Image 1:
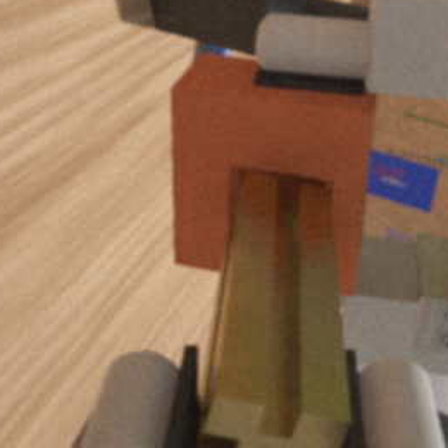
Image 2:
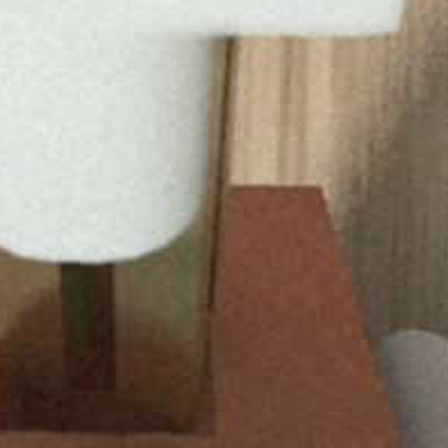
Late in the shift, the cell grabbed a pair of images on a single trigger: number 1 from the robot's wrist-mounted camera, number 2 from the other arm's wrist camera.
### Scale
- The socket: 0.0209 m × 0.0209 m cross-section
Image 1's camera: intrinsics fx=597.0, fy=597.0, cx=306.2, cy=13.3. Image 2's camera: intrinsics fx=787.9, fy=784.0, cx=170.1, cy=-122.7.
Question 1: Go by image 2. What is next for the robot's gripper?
Tilt the held bar's tail end 11.3 deg away from the viewer, pivoting on its leading end. Twist it 13.2 deg anticlockwise, as seen from its tail end. Shift the held bar 2 mm to the left. Then push it straight in.

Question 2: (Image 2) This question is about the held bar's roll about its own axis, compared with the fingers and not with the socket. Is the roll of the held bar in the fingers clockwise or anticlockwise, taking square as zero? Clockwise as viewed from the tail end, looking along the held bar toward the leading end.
clockwise
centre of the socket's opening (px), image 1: (278, 216)
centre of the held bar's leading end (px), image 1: (277, 214)
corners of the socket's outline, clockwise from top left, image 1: (237, 171), (324, 185), (319, 259), (235, 244)
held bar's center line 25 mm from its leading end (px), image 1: (273, 299)
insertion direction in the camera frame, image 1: [0.18, -0.31, 0.93]
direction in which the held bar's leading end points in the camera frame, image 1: [-0.02, -0.34, 0.94]
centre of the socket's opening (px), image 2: (98, 330)
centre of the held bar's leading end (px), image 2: (119, 313)
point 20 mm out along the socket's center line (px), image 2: (100, 175)
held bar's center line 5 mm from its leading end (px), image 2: (119, 283)
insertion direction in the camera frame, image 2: [-0.03, 0.97, 0.26]
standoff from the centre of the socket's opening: 2 mm
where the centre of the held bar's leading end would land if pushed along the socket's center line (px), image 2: (118, 331)
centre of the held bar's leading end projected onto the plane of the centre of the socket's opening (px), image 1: (279, 208)
